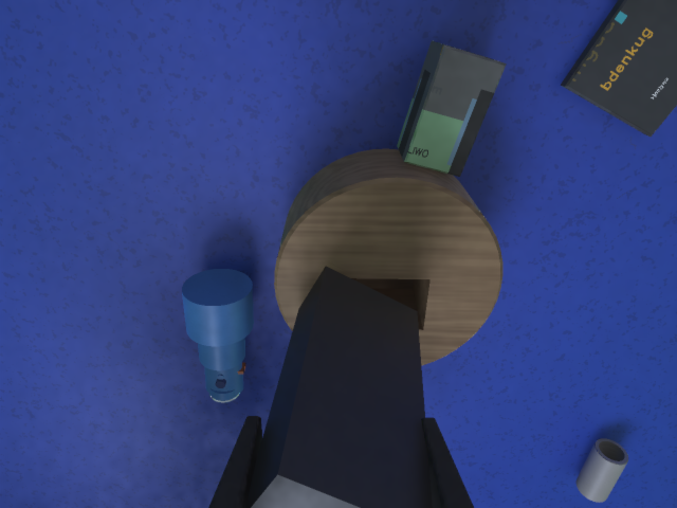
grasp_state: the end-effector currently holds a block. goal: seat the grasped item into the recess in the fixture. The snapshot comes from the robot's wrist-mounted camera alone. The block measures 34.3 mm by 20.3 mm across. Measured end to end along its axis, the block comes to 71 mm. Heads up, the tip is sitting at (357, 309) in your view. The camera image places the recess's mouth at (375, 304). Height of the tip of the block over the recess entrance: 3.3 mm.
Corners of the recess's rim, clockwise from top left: (324, 278), (430, 279), (423, 329), (324, 328)
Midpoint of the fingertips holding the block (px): (340, 427)
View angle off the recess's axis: 36°
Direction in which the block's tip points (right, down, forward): [0.10, -0.52, 0.85]
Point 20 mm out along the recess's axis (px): (380, 343)
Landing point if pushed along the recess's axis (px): (356, 304)
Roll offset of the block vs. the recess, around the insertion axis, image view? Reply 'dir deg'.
cw 27
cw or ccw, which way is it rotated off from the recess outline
cw
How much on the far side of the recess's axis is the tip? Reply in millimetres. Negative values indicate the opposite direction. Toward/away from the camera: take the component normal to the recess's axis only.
-1.1
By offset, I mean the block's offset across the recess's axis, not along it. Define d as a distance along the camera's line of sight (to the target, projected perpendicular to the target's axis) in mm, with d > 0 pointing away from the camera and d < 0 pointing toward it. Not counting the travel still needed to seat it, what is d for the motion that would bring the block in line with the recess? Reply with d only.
1.1
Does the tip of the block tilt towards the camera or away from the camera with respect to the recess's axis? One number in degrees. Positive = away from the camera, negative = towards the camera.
-2
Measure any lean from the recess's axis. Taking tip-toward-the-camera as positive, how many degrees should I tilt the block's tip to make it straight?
-2 degrees
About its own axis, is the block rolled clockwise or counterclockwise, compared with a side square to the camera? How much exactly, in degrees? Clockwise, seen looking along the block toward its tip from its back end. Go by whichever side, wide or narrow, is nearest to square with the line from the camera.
Clockwise, 24°
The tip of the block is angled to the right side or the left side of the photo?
It is angled to the right side.
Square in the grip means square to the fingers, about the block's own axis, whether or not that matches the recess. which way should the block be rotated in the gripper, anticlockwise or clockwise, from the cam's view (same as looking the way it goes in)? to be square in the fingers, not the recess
anticlockwise
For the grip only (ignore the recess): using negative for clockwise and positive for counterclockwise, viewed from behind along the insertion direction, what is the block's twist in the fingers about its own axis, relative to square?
-27°
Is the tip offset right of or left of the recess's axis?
Left
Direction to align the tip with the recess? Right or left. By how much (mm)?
Right, 6.5 mm
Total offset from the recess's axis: 6.5 mm
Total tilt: 7°
